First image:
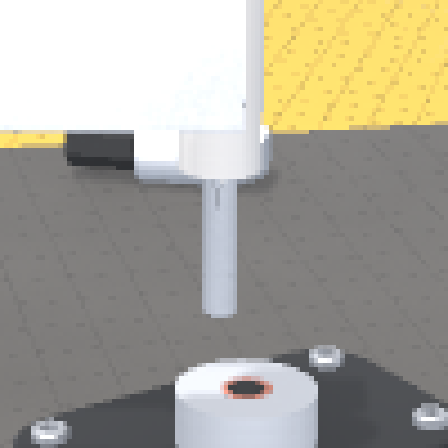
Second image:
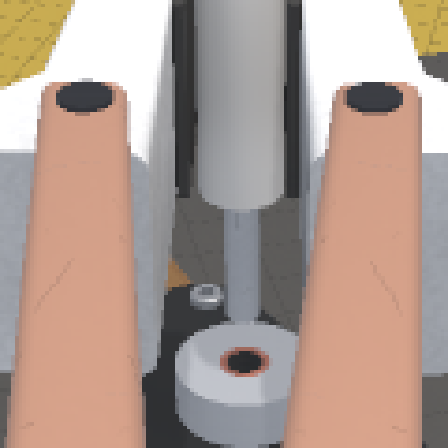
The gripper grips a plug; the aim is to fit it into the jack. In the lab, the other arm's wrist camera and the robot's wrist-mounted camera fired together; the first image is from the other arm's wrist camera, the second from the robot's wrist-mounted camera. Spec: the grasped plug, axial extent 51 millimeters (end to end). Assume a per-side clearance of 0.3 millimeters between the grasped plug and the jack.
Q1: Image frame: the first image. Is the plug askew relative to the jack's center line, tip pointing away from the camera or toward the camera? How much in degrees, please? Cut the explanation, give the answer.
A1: 0 degrees
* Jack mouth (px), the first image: (246, 388)
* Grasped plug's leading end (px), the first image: (219, 314)
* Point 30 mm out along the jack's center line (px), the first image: (249, 145)
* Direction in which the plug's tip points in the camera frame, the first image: [-0.04, 0.87, 0.49]
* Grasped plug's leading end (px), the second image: (242, 316)
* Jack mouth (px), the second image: (244, 362)
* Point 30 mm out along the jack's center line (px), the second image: (242, 154)
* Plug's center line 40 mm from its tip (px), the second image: (239, 10)
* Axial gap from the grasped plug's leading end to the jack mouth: 9.5 mm
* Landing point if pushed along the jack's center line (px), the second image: (243, 378)
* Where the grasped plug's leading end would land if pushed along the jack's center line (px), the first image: (219, 387)
